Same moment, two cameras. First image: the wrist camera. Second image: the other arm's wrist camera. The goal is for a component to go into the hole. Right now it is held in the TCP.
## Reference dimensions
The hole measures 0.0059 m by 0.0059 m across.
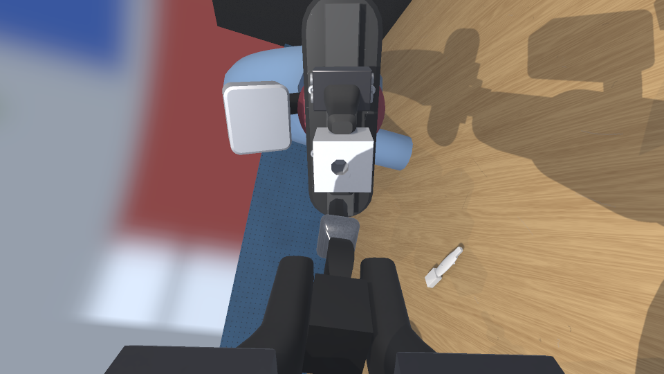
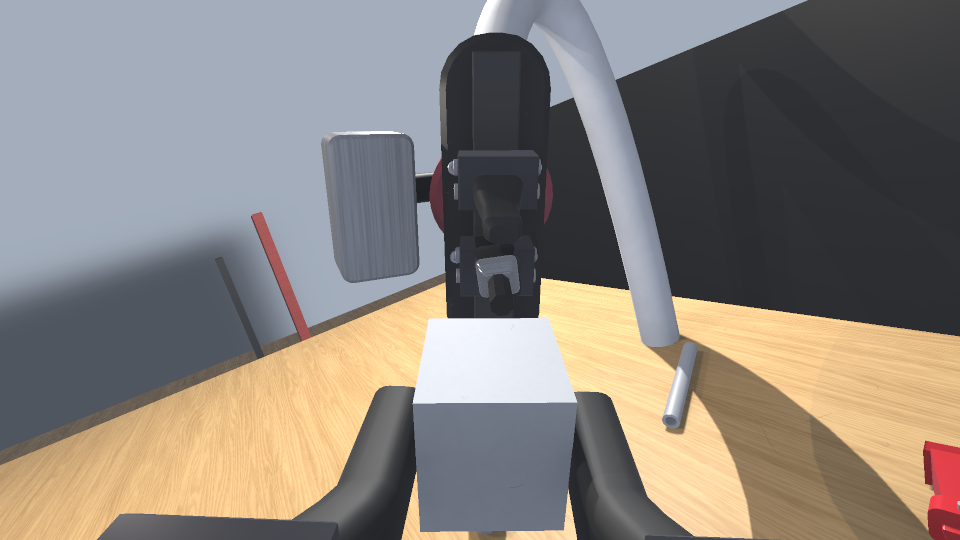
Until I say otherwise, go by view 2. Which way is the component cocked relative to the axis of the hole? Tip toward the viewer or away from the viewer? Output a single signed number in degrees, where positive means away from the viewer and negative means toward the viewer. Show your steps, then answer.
Tip at (501, 305)
30 mm back along its center line: (495, 257)
If it were straight, that would be at (495, 257)
The difference has a component of 0.0 px away from the viewer
At about 3.42 px/mm, that's 0.0 / 3.42 = 0.0 mm
Its tail end leans asin(0.0 / 30) = 0° that way
Final answer: 0
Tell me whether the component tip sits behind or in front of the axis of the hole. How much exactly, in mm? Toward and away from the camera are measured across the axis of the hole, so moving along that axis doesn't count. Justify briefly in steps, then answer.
View 2: tip at (501, 305), hole at (487, 366)
View 1: tip at (338, 206), hole at (339, 167)
Let g be the gap along the axis, d the offset away from view 2's camera, and s the offset to the right in view 2
s ≈ 3.8 mm
In view 2 it looks 12.6 mm out along the axis: 0.56 g - 0.83 d + 0.04 s = 12.6
In view 1 it looks -0.5 mm across the axis (right is positive): 0.99 d - 0.11 s = -0.5
Solving: g = 22.1 mm, d = -0.1 mm
Final answer: 0.1 mm in front
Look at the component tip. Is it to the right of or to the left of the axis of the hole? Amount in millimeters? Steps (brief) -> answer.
Tip at (501, 305), hole at (487, 366)
Gap along the axis ≈ 22.2 mm
Pushed straight in, it lands at (510, 364)
Its miss has a component of 22.8 px to the right
Scale that way ≈ 6.02 px/mm
Offset = 22.8 / 6.02 = 3.8 mm
Final answer: 3.8 mm right
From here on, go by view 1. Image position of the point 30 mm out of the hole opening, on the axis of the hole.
(339, 207)
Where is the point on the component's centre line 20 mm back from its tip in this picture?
(337, 246)
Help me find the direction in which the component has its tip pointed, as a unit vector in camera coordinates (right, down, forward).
[0.02, -0.40, 0.92]
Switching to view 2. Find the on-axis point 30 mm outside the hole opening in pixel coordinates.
(483, 292)
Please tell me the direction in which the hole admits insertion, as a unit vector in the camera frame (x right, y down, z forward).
[0.02, 0.37, -0.93]
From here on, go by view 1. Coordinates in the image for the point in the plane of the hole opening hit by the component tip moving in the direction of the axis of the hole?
(338, 177)
